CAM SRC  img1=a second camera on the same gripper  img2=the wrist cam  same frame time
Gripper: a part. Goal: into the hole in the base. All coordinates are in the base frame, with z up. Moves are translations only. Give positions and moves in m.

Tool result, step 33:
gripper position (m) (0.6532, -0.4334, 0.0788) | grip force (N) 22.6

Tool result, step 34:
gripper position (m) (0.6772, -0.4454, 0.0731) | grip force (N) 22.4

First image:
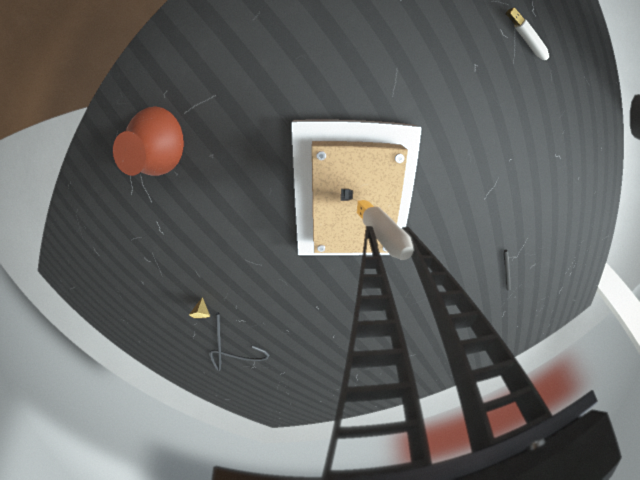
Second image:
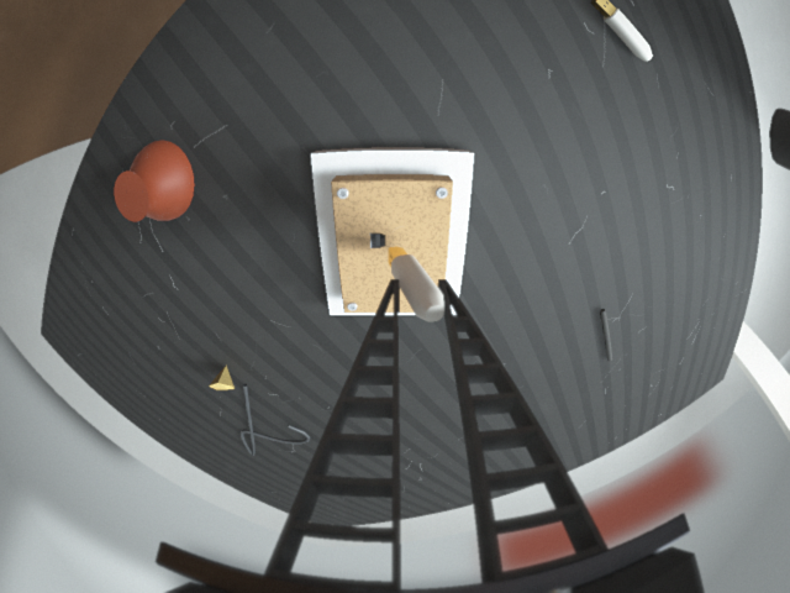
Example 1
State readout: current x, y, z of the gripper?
(0.6772, -0.4454, 0.0731)
